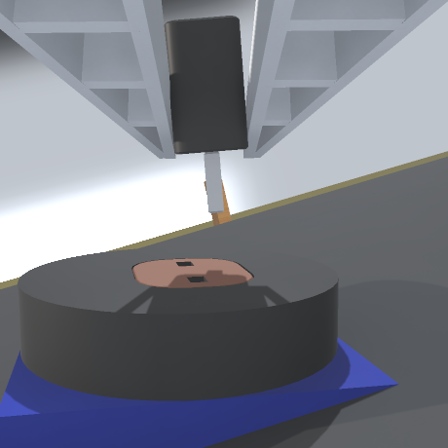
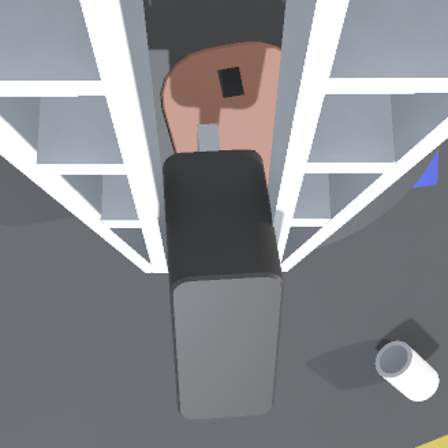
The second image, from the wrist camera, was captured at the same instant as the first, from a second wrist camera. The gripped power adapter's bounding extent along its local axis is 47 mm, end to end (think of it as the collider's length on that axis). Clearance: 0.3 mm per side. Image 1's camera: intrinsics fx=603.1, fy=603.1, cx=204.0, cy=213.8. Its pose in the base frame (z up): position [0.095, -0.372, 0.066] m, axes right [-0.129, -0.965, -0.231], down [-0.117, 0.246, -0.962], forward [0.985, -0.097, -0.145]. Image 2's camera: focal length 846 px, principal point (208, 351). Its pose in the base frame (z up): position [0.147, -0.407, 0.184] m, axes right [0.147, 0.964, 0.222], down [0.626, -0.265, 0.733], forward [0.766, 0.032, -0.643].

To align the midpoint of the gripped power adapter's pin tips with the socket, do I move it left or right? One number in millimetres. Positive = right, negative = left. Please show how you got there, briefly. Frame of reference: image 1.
Leading end at (215, 207), socket at (190, 271)
Gap along the axis ≈ 17.7 mm
Pushed straight in, it lands at (216, 270)
Its miss has a component of 25.3 px right
Scale that way ≈ 3.57 px/mm
Offset = 25.3 / 3.57 = 7.1 mm
Final answer: -7.1
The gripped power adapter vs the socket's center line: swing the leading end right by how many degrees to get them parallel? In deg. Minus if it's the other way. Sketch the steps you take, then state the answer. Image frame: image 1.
Leading end at (215, 207)
30 mm back along its center line: (207, 98)
If it were straight, that would be at (215, 98)
The difference has a component of 7.9 px left
At about 3.67 px/mm, that's 7.9 / 3.67 = 2.2 mm
Its back end leans asin(2.2 / 30) = 4° that way, so its leading end points right
Final answer: -4
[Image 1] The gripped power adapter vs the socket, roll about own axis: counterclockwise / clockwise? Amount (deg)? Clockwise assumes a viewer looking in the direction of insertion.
11° clockwise
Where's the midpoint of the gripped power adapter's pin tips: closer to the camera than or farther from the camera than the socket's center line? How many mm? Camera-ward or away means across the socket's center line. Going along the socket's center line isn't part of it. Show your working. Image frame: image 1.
Image 1: leading end at (215, 207), socket at (190, 271)
Image 2: leading end at (207, 178), socket at (239, 124)
Let g be the gap along the axis, d the offset away from image 1's camera, and s the offset to the right in image 1
s ≈ 7.1 mm
In image 1 it looks 17.4 mm out along the axis: 0.98 g + 0.2 d = 17.4
In image 2 it looks 10.6 mm out along the axis: 0.59 g + 0.8 d - 0.03 s = 10.6
Solving: g = 17.7 mm, d = 0.5 mm
Final answer: 0.5 mm farther
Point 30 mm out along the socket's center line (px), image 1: (189, 163)
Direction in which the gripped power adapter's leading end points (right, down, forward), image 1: [0.08, 0.99, 0.11]
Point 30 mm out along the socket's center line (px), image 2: (243, 216)
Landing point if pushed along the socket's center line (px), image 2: (207, 126)
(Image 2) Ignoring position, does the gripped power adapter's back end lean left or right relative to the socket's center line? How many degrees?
4° right
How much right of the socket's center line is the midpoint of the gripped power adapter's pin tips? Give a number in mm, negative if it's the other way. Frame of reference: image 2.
-7.1
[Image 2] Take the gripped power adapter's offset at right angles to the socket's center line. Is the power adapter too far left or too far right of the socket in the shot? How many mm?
Left, 7.1 mm
